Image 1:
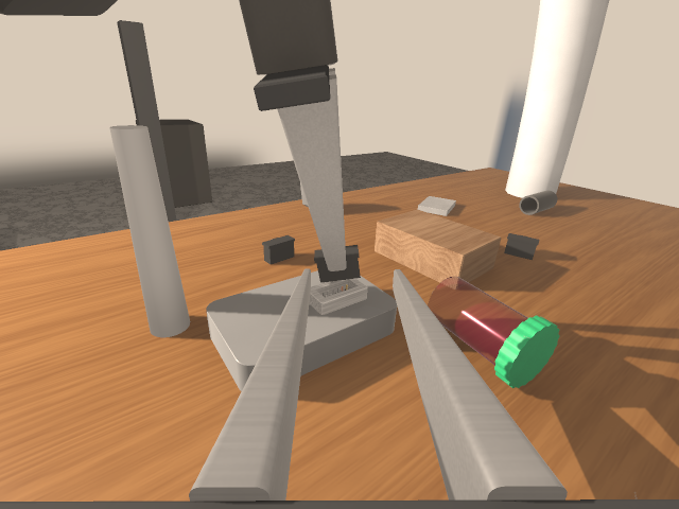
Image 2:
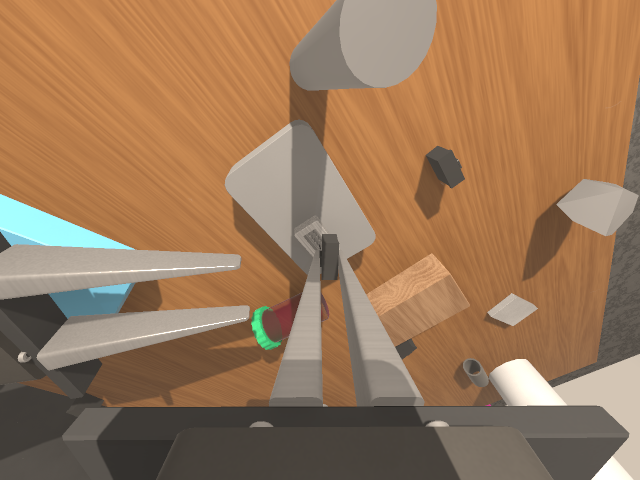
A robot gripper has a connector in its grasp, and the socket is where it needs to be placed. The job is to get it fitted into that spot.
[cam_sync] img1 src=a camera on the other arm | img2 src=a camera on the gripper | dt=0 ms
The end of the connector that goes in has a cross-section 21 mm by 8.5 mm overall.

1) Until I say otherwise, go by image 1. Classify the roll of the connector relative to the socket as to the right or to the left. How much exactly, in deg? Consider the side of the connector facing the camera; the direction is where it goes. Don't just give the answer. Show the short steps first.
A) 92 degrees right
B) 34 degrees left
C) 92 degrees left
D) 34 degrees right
Across its leading end, its midline runs from (320, 278) to (359, 273)
Matched to the socket, that would run from (323, 284) to (355, 267)
So it's rolled about 34° to the left
Answer: B
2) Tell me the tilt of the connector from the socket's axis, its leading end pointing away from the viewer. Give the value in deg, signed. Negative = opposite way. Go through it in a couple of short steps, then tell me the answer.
Leading end at (340, 275)
10 mm back along its center line: (337, 260)
If it were straight, that would be at (341, 258)
The difference has a component of 1.2 px toward the viewer
At about 0.87 px/mm, that's 1.2 / 0.87 = 1.4 mm
Its back end leans asin(1.4 / 10) = 8° that way, so its leading end points away from the viewer
Answer: 8
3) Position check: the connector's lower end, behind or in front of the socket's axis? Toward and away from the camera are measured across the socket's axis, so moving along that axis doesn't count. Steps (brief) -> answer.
Image 1: leading end at (340, 275), socket at (337, 287)
Image 2: leading end at (328, 249), socket at (318, 244)
Let g be the gap along the axis, d the offset away from image 1's camera, and s the offset to the right in image 1
s ≈ 1.4 mm
In image 1 it looks 6.4 mm out along the axis: 0.85 g + 0.52 d = 6.4
In image 2 it looks 5.0 mm across the axis (right is positive): 0.97 d - 0.26 s = 5.0
Solving: g = 4.1 mm, d = 5.5 mm
Answer: behind
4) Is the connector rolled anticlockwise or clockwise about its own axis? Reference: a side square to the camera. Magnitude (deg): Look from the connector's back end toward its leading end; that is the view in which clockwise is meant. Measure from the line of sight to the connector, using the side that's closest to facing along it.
clockwise, 4 degrees
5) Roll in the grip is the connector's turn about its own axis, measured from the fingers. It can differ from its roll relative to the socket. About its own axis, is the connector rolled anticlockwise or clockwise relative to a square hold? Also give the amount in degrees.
0 degrees
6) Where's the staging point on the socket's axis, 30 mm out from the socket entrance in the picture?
(339, 234)
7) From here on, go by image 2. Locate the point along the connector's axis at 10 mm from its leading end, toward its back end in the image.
(329, 257)
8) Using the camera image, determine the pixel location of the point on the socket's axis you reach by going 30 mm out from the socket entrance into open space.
(327, 278)
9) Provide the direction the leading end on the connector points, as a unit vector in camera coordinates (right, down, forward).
[-0.01, -0.40, 0.92]
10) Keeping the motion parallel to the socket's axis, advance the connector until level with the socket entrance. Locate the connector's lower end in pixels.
(327, 246)
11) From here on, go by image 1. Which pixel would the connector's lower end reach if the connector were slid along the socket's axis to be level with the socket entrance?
(339, 282)
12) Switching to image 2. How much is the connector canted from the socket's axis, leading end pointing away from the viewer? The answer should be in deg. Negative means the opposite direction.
12
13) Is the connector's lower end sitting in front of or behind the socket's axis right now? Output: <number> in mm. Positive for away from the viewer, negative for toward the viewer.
2.9
